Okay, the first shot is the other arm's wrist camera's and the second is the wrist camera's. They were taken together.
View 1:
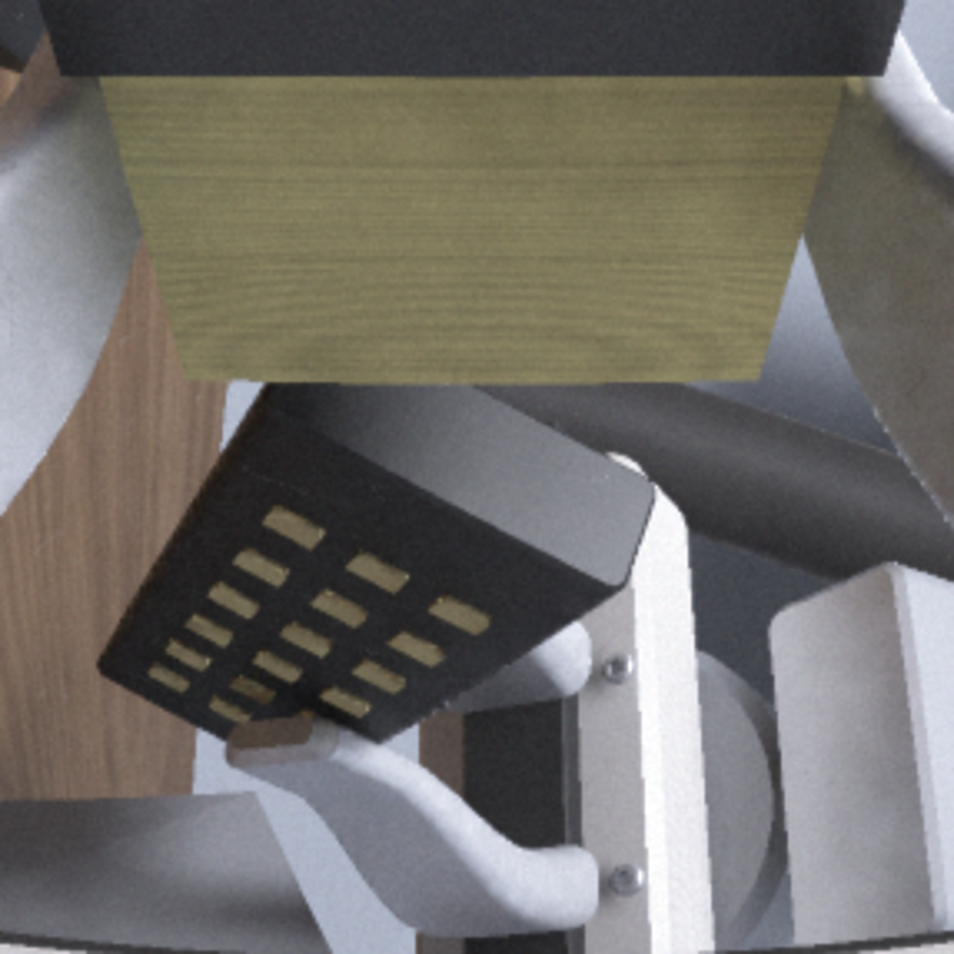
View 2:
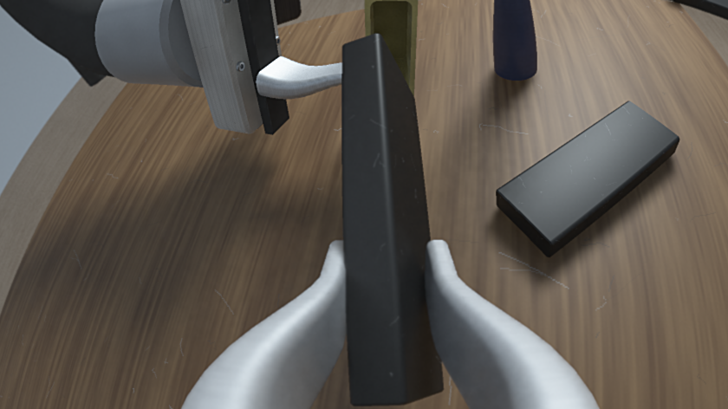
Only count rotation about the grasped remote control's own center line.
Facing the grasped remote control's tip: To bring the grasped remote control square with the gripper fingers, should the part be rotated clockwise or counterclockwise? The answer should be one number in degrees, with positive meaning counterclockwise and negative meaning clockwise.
+20
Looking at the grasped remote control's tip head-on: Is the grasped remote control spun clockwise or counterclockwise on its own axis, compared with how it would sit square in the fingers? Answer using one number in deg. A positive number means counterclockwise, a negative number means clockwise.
-20
